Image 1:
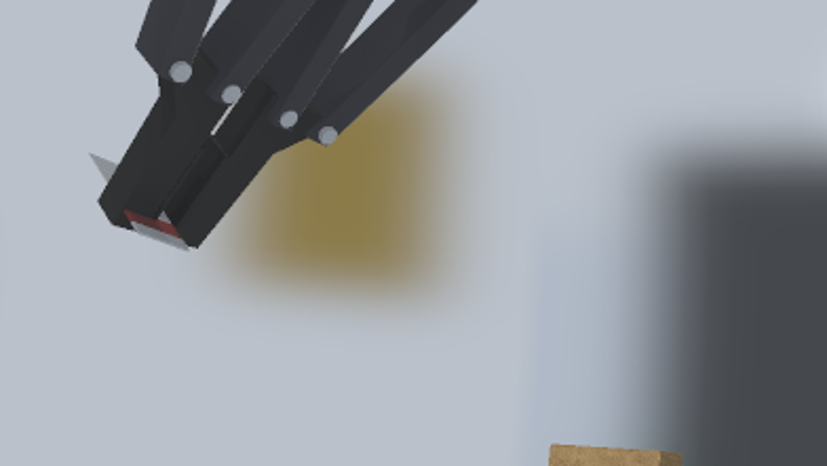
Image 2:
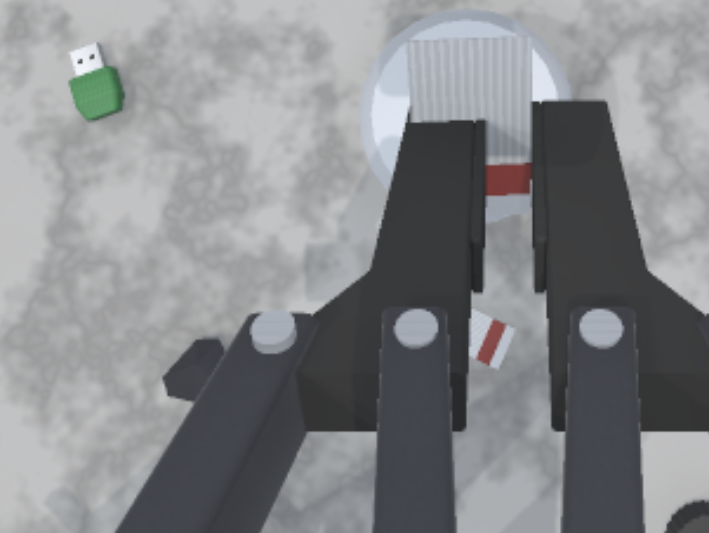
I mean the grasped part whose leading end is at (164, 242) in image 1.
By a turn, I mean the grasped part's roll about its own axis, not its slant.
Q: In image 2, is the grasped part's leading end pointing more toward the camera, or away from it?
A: Away
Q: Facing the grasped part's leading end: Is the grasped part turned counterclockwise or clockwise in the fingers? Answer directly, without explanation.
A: Clockwise
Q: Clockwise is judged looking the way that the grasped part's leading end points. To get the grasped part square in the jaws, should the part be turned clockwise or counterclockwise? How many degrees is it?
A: 4° clockwise
